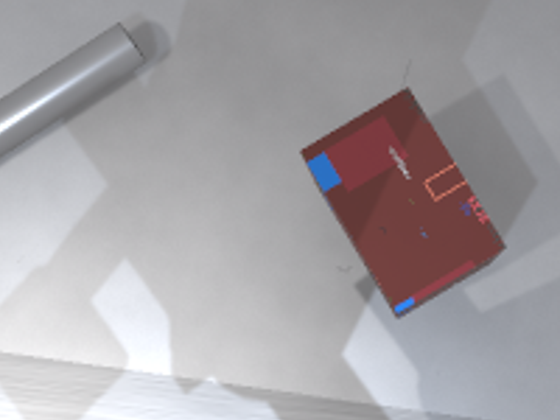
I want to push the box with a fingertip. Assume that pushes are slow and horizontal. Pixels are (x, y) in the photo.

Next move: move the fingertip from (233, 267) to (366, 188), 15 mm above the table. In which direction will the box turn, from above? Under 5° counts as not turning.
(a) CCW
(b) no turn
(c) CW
c
